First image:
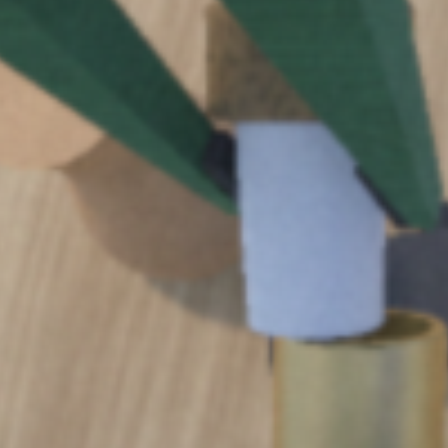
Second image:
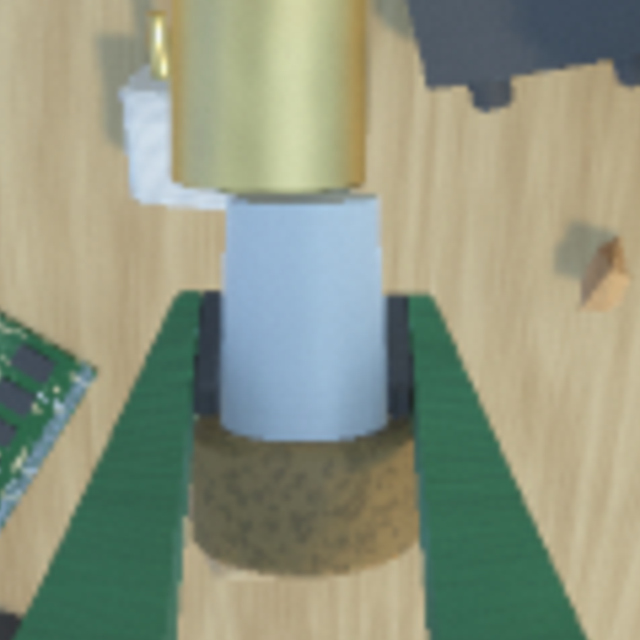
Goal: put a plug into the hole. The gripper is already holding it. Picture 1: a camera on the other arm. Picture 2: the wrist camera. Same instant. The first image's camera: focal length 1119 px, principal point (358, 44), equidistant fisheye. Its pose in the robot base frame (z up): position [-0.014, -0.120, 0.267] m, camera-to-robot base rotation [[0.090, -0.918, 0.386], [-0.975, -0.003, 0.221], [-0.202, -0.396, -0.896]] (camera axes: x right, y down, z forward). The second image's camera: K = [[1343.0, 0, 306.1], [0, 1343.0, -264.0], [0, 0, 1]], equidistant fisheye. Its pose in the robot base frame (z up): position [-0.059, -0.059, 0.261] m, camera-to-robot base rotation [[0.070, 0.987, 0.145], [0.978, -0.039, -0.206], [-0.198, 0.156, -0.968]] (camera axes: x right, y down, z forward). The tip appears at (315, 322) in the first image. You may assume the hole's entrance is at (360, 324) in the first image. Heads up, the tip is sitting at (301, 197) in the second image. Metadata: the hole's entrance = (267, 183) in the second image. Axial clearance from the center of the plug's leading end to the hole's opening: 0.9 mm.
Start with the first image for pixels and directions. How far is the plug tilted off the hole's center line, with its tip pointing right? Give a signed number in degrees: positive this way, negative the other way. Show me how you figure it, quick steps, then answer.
Tip at (315, 322)
20 mm back along its center line: (311, 147)
If it were straight, that would be at (316, 146)
The difference has a component of 5.1 px left
At about 8.95 px/mm, that's 5.1 / 8.95 = 0.6 mm
Its tail end leans asin(0.6 / 20) = 2° that way, so its tip points right
So: 2

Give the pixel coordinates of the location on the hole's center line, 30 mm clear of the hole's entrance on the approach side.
(363, 66)

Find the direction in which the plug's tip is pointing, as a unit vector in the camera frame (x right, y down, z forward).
[0.02, 1.00, -0.01]

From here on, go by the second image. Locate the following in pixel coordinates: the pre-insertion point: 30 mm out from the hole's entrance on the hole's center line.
(266, 457)

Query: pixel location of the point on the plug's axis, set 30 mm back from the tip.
(305, 481)

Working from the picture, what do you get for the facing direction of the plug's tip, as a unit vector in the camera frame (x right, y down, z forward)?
[-0.01, -0.97, 0.25]

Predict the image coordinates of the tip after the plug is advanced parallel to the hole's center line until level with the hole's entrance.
(302, 188)

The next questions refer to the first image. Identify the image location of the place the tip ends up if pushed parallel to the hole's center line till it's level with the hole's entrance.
(315, 329)

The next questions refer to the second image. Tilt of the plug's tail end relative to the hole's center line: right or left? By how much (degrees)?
Right, 1°
